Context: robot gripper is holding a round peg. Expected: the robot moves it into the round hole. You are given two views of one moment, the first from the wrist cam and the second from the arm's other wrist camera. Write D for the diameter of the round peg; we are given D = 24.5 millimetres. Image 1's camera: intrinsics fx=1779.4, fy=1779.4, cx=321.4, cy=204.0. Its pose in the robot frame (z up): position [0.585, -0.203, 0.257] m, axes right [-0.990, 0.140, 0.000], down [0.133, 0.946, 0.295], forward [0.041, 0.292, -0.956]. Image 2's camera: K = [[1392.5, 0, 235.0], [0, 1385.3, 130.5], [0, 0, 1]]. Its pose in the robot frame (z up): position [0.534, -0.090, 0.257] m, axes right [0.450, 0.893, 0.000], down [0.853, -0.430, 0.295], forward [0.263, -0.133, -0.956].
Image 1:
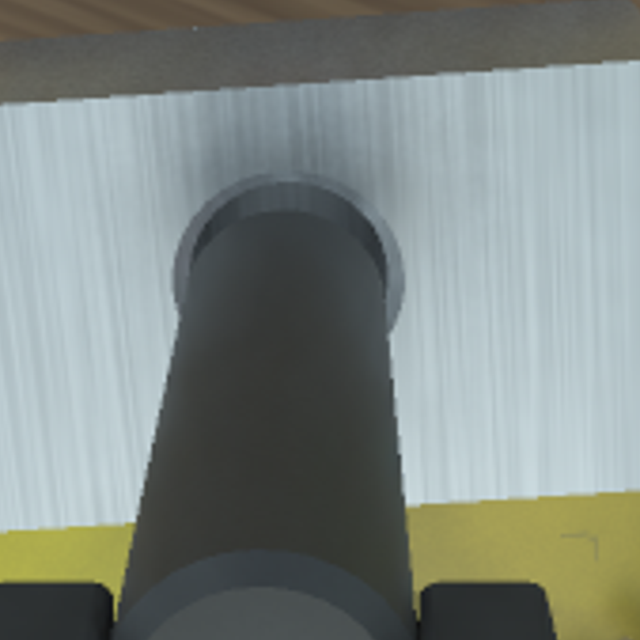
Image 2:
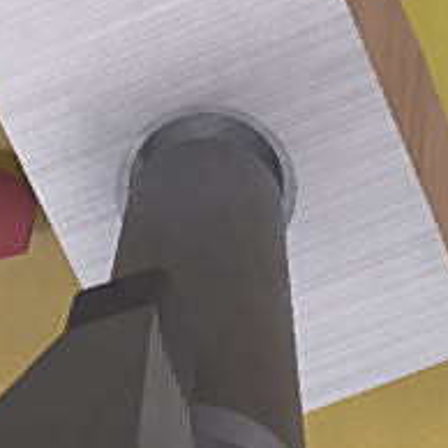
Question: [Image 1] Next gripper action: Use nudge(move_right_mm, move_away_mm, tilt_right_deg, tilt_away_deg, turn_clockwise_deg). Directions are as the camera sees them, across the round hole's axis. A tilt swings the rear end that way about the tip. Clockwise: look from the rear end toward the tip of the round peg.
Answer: nudge(0.3, 0.1, 0, 0, 0)
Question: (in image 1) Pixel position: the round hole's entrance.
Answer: [288, 282]
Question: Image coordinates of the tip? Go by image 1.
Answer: [285, 300]
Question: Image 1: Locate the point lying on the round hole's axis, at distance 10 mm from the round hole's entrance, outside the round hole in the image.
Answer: [287, 310]
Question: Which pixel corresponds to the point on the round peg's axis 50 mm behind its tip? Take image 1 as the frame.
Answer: [274, 480]
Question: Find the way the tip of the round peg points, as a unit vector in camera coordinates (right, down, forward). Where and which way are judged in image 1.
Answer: [0.00, -0.29, 0.96]
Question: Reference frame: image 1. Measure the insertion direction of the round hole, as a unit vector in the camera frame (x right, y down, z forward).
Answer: [0.00, -0.29, 0.96]
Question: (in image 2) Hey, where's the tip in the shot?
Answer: [205, 207]
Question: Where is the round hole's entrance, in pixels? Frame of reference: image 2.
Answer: [206, 191]
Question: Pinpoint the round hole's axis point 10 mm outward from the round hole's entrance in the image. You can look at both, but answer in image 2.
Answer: [205, 212]
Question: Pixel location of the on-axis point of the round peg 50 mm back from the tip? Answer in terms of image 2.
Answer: [196, 348]
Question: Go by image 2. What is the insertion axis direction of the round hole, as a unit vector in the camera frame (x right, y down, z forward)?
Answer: [0.00, -0.29, 0.96]
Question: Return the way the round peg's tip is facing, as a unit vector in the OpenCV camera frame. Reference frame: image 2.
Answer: [0.00, -0.29, 0.96]
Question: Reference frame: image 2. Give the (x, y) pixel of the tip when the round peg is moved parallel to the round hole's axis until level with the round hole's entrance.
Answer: [206, 193]
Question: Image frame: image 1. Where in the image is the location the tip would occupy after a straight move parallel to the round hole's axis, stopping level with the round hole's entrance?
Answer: [286, 281]
